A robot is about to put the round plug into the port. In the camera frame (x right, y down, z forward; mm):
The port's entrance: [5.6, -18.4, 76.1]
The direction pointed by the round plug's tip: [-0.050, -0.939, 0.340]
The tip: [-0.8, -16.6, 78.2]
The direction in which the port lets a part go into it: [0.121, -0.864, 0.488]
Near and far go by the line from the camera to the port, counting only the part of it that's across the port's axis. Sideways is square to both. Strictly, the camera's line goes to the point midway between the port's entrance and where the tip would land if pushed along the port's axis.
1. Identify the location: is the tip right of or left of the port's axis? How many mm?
left, 6 mm
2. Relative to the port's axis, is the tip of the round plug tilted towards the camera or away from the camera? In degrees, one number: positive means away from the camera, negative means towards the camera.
-9.0
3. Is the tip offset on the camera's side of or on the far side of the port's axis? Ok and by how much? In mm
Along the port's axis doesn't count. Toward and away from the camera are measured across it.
far side, 3 mm
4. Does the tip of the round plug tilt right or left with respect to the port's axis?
left
